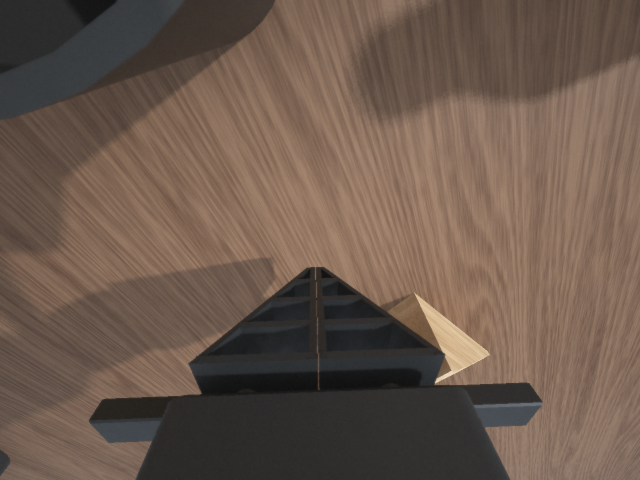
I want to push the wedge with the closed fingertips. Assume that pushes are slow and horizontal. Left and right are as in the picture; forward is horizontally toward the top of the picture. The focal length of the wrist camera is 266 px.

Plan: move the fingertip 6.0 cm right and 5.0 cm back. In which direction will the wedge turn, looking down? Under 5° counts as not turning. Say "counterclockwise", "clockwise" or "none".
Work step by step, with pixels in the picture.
The push goes from (315, 280) to (424, 349).
In the picture, it goes mostly right.
The center of mass is at (438, 348). Projected to the push's height, it's at (444, 361).
The push's line passes through the center of mass.
Pushing right, through the center of mass, slides it with almost no turn.
Answer: none

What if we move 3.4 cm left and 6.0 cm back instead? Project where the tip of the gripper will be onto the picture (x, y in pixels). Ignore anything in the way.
(256, 364)

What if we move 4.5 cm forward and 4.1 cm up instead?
(317, 244)

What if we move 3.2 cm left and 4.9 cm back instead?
(258, 352)

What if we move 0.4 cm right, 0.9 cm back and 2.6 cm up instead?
(328, 344)

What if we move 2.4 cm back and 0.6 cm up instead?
(316, 327)

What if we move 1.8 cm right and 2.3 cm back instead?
(352, 315)
